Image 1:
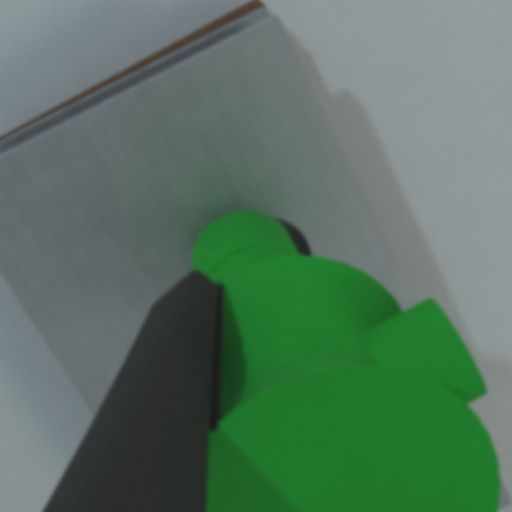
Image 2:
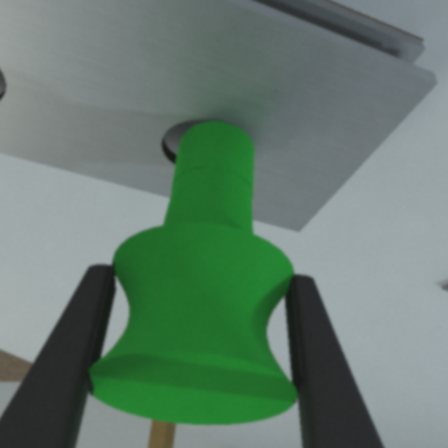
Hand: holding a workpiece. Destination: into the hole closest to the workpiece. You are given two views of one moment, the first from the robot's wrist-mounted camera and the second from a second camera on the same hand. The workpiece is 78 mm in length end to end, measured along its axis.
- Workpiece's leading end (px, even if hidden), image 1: (241, 255)
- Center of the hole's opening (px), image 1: (261, 264)
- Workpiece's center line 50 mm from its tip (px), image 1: (290, 390)
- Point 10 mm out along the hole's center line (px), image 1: (268, 284)
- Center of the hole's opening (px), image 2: (199, 147)
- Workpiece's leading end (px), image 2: (217, 147)
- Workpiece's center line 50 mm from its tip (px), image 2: (202, 284)
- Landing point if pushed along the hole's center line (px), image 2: (217, 145)
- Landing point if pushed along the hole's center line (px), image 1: (241, 254)
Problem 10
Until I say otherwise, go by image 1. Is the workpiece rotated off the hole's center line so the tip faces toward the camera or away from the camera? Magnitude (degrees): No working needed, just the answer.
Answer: Toward, 2 deg
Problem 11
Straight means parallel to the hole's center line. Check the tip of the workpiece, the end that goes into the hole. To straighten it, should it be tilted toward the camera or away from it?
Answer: Away from it
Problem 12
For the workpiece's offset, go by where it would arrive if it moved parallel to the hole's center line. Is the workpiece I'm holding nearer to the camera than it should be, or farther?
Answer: It's nearer than it should be.
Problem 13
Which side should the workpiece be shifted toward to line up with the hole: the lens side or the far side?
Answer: the far side
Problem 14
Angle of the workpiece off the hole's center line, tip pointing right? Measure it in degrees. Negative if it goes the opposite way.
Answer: -1
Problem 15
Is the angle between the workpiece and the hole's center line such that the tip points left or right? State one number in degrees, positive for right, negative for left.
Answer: -1
